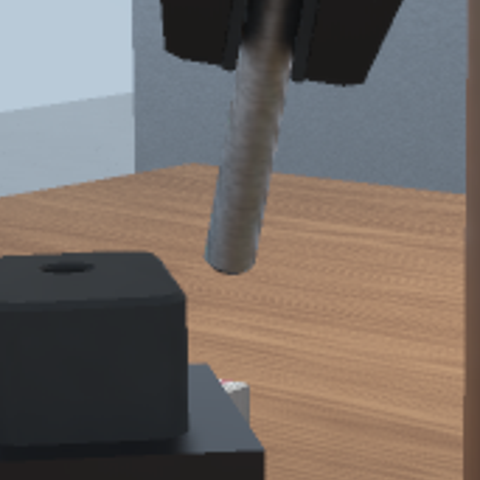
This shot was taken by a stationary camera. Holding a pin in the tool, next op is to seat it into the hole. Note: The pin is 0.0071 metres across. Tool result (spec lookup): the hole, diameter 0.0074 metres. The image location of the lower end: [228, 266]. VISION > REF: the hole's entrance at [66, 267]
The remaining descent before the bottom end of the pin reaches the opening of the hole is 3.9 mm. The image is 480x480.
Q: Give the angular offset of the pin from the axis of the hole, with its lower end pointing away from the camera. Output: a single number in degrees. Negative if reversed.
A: 17
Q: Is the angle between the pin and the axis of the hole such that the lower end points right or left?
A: Left
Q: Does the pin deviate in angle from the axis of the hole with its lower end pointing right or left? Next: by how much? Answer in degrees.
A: Left, 9°
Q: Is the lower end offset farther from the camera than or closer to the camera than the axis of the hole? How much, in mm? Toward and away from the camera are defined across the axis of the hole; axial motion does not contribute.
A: Can't tell exactly from this view: probably between 26.0 mm closer and 16.0 mm closer. I'd look again from closer, or from another side.
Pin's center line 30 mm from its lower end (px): [264, 67]
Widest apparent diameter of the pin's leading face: 37 px
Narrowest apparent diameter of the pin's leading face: 17 px
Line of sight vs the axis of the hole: 80°
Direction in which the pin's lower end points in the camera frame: [-0.10, 0.86, 0.51]
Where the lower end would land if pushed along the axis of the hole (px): [228, 294]
